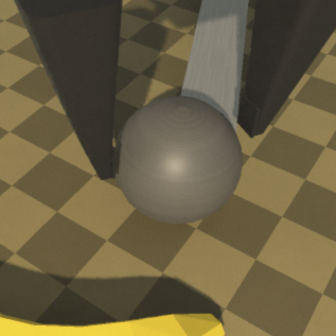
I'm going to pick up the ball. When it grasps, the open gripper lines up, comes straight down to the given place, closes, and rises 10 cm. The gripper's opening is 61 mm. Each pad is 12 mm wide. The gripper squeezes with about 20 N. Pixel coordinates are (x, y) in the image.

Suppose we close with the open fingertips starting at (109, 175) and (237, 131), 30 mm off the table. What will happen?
It's held firmly, and lifts cleanly.
